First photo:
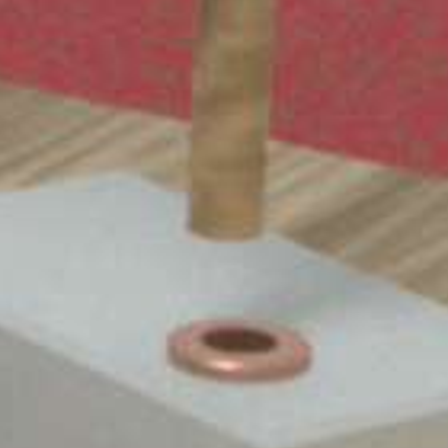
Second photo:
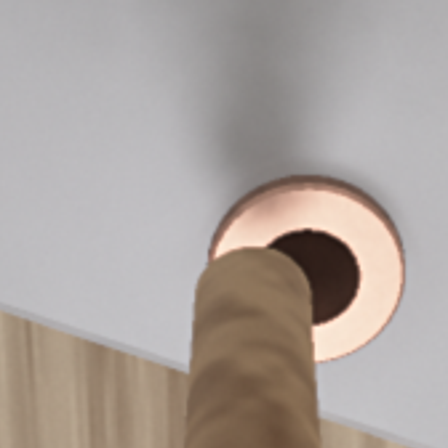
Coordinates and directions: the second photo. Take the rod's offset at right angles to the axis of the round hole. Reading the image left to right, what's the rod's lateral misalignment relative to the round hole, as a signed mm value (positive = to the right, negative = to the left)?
-4.2 mm

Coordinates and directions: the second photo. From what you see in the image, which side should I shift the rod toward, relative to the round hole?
The right

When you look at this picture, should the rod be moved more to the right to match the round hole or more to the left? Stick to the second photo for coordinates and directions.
right

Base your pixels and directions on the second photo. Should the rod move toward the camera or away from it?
away

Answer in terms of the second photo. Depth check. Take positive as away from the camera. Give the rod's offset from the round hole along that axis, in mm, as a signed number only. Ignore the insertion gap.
-3.7

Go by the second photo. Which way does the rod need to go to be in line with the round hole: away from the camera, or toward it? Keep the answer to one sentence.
It needs to go away from the camera.
